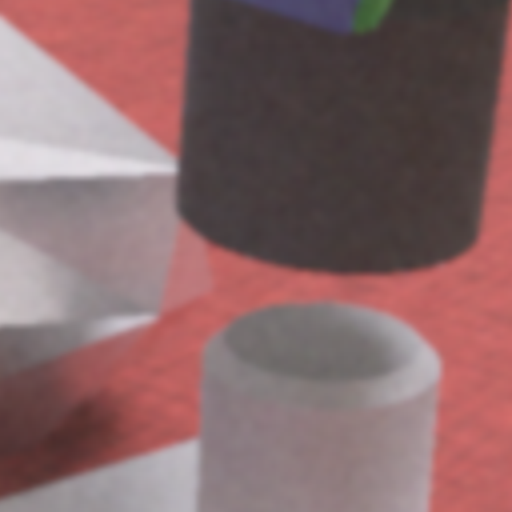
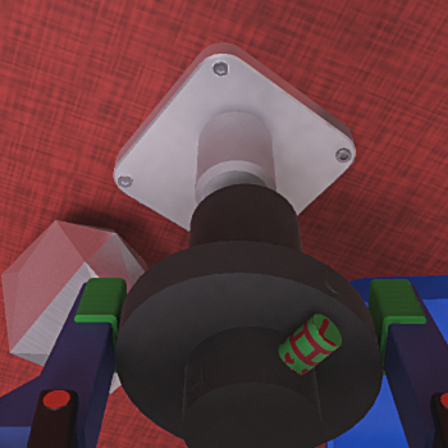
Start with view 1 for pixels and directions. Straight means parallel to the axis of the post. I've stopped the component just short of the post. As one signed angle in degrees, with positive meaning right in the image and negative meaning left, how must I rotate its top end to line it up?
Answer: -2°
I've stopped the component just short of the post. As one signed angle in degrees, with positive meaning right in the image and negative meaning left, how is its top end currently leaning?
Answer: 2°
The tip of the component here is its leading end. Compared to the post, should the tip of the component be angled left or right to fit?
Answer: Right.
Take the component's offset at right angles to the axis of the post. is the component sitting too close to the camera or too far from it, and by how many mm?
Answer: too close to the camera, 2.1 mm
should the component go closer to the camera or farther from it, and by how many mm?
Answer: farther from the camera, 2.1 mm
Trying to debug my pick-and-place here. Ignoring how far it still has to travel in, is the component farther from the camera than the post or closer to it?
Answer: Closer
